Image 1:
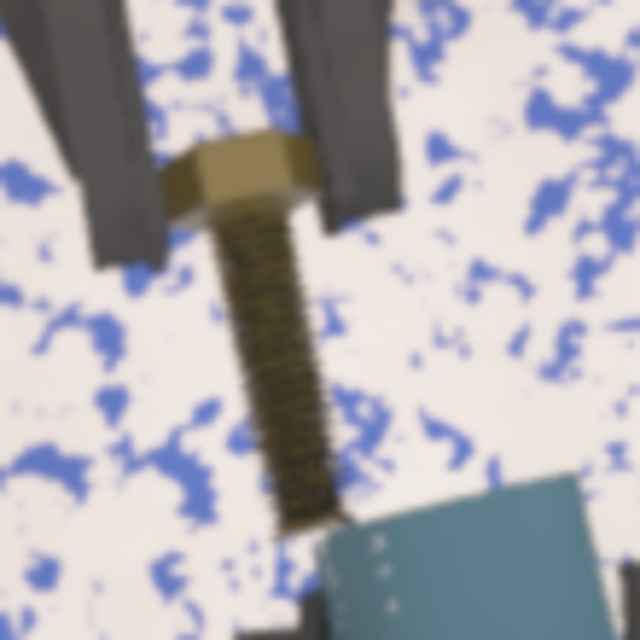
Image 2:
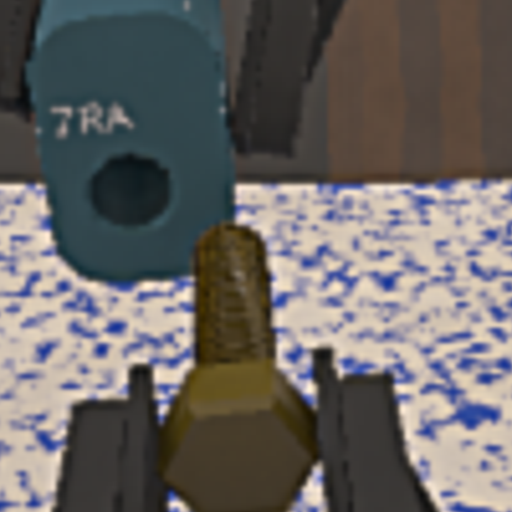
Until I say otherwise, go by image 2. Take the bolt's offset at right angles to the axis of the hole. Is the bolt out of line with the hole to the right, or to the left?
right
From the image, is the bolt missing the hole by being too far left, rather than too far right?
No
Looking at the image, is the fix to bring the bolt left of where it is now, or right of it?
The fix is to bring it left.
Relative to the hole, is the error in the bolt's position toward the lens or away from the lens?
Away from the lens
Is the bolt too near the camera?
No
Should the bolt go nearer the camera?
Yes
